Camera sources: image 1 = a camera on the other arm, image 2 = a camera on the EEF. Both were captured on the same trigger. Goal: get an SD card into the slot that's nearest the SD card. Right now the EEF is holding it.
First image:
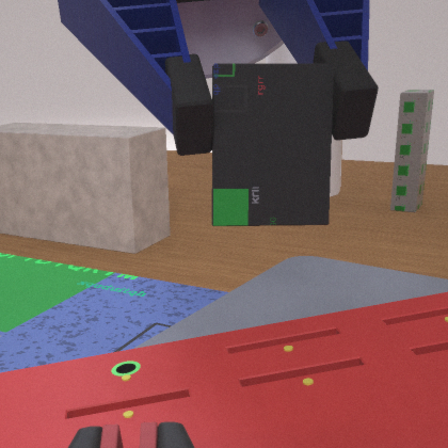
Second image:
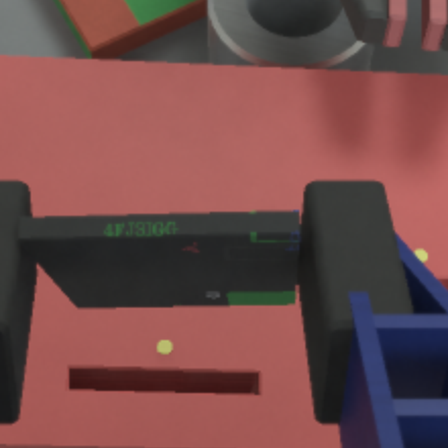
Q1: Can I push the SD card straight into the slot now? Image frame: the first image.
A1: Not yet. Swing the SD card's tail end 7° to the left and 14° toward the viewer, pivoting on its leading end. Then push it straight in.
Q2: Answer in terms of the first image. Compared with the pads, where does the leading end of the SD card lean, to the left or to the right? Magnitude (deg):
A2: 5° left
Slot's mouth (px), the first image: (283, 340)
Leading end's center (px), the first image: (270, 225)
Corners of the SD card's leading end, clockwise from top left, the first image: (211, 225), (325, 224), (328, 225), (213, 226)
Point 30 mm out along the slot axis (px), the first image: (269, 210)
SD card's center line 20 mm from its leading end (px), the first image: (271, 126)
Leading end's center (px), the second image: (185, 297)
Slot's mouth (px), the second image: (164, 380)
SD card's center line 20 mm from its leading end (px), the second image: (169, 256)
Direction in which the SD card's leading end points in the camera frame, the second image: [0.09, 0.20, 0.98]
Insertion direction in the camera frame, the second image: [-0.08, 0.40, 0.91]
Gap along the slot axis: 26.9 mm
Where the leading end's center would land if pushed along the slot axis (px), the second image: (167, 378)
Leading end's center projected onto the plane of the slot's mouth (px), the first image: (282, 340)
